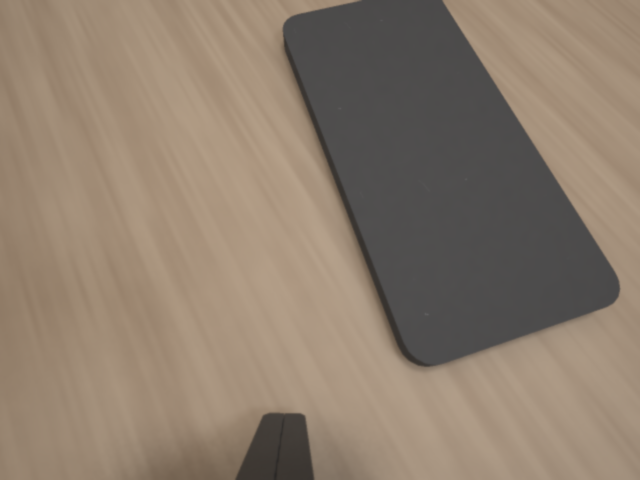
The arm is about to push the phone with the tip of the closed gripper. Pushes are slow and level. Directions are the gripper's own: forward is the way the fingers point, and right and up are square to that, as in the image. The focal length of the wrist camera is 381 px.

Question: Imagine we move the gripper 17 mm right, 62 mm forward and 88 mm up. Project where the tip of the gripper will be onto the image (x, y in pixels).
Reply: (336, 130)

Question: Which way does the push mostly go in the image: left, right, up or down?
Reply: up

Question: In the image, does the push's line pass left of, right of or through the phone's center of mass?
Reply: Left of it

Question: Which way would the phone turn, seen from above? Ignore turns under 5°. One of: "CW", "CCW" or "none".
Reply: CW
